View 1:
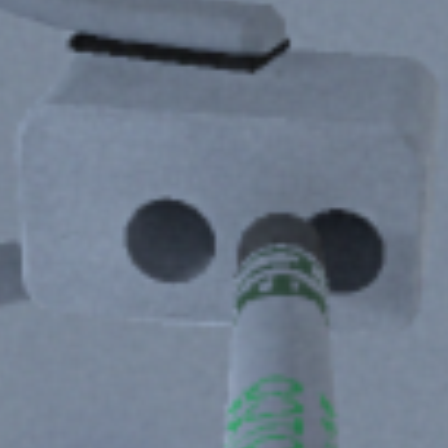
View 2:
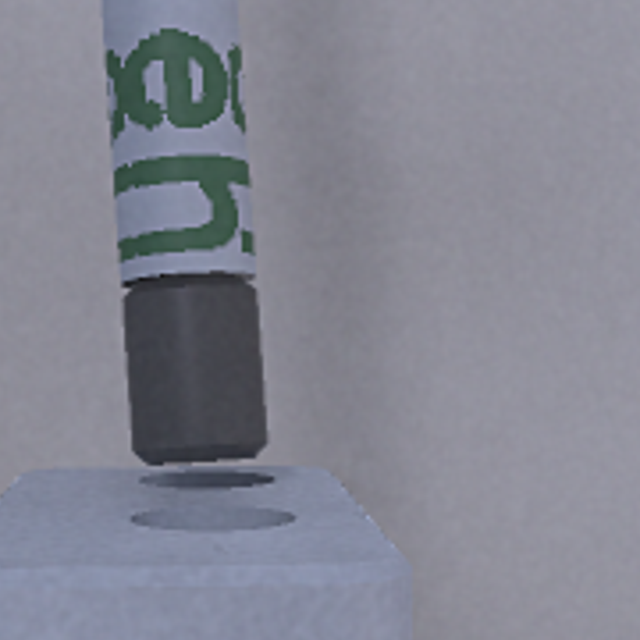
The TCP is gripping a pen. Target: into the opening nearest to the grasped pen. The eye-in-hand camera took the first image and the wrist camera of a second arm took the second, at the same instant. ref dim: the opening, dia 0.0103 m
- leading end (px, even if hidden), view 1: (280, 250)
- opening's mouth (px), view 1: (339, 252)
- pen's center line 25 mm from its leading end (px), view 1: (281, 327)
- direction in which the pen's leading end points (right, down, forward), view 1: [-0.09, -0.38, 0.92]
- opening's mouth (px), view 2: (207, 479)
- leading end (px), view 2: (201, 461)
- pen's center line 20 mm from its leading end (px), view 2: (181, 177)
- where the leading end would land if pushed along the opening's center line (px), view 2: (201, 490)
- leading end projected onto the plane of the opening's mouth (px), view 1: (283, 244)

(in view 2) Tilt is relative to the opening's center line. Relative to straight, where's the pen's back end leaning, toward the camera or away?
It's leaning away from the camera.

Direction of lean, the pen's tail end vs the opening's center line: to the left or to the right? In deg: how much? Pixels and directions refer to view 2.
4 degrees left

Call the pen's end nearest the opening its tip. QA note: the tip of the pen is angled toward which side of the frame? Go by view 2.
Right

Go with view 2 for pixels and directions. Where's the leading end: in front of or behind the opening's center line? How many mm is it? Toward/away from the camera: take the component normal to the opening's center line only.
6 mm in front

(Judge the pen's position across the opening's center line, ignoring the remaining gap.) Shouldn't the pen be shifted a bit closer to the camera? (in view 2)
No

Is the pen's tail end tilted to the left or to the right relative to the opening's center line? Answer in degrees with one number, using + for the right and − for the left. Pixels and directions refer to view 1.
6

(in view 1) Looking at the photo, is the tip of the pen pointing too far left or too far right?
It's pointing too far left.
